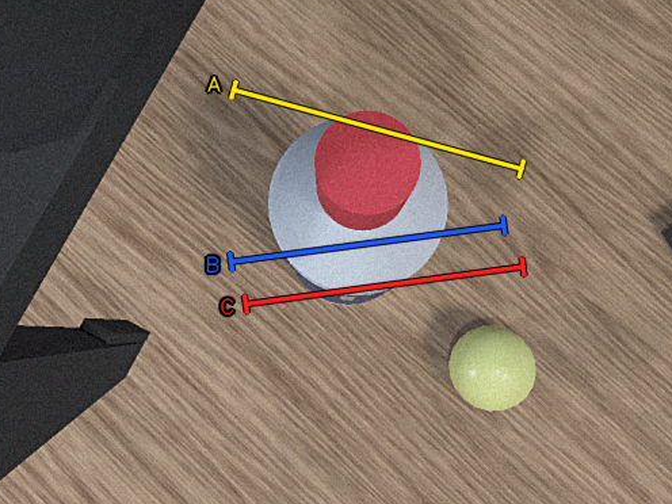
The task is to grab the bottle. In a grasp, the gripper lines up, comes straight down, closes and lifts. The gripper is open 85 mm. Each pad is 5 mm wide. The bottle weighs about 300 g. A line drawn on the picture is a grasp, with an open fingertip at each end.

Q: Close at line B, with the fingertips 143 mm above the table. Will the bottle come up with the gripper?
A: No
